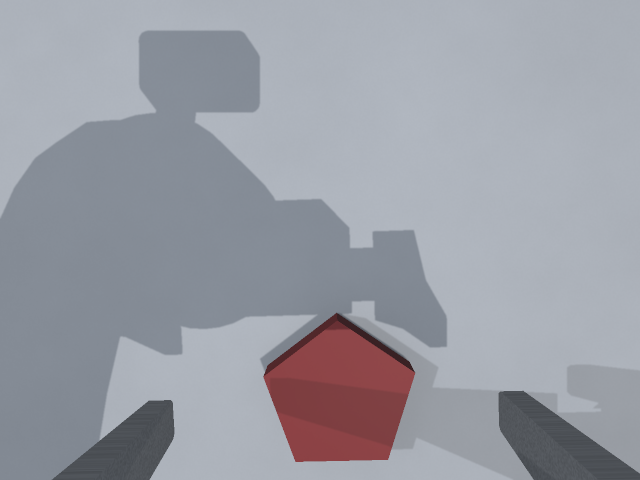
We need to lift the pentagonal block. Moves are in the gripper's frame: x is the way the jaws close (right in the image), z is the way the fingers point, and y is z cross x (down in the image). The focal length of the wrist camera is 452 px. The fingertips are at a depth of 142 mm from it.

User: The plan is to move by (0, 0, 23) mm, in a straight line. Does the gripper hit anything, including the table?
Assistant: No.

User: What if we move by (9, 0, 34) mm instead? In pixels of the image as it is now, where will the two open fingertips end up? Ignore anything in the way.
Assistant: (225, 376) and (488, 369)

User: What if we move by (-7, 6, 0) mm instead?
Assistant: (153, 436) and (477, 428)

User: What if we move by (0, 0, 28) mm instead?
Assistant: (198, 383) and (470, 375)

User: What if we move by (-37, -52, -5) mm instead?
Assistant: (34, 260) and (378, 249)
